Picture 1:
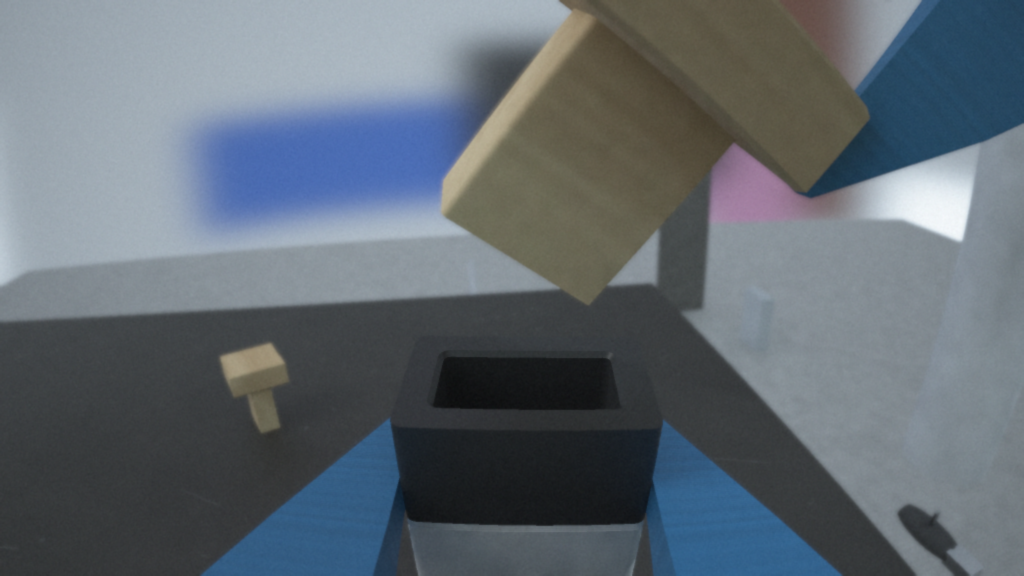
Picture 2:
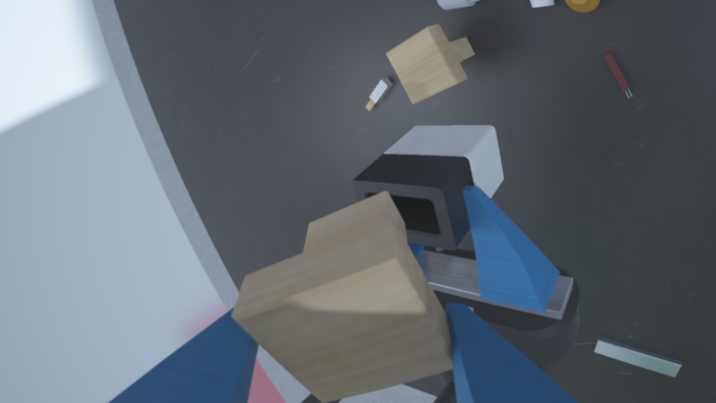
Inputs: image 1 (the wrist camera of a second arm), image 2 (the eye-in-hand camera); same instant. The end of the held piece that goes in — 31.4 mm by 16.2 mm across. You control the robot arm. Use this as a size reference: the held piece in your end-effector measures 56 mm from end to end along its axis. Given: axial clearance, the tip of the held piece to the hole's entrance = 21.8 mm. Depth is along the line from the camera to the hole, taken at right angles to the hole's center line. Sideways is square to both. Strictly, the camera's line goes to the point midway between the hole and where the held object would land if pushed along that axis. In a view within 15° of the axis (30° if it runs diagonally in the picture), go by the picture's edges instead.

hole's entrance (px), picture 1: [527, 378]
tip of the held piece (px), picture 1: [515, 241]
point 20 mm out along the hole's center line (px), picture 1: [527, 275]
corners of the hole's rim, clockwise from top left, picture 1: [444, 352], [610, 353], [622, 405], [431, 404]
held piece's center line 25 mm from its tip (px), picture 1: [605, 131]
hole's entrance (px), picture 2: [401, 214]
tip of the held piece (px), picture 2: [356, 224]
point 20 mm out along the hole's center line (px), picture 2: [373, 245]
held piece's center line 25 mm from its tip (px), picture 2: [354, 270]
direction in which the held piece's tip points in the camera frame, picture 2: [0.02, -0.52, 0.86]
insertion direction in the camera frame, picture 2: [0.59, -0.55, 0.59]
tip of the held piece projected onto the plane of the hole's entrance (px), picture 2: [390, 191]
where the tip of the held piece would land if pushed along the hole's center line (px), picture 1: [516, 346]
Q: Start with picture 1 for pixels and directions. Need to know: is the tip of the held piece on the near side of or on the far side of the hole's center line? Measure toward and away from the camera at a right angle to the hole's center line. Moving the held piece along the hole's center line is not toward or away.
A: far side
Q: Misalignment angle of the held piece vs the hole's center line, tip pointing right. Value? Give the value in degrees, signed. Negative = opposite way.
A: -37
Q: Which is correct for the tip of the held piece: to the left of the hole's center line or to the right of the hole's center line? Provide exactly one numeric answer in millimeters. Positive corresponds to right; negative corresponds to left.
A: -2.0
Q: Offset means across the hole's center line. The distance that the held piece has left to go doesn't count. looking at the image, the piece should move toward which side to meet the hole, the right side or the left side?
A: the right side
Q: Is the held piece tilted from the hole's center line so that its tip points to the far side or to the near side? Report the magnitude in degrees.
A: 2° to the far side
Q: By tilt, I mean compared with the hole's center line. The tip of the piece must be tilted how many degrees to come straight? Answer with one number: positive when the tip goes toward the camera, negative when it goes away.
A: +2°
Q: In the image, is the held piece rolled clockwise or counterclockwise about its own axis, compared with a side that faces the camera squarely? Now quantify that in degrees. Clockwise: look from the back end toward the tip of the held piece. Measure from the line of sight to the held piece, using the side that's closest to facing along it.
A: 21° counterclockwise
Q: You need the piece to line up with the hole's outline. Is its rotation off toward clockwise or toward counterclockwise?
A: It's off toward counterclockwise.
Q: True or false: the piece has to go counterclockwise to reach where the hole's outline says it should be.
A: False.
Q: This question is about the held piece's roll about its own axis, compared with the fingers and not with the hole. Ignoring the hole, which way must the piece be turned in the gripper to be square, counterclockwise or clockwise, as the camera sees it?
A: It must be turned clockwise in the gripper.
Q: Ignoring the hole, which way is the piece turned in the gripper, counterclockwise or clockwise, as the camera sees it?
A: It's turned counterclockwise in the gripper.
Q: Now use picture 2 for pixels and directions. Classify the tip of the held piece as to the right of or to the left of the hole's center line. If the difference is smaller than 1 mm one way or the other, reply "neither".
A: left
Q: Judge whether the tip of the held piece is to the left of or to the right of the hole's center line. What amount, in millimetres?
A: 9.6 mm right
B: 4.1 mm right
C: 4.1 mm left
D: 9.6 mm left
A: D
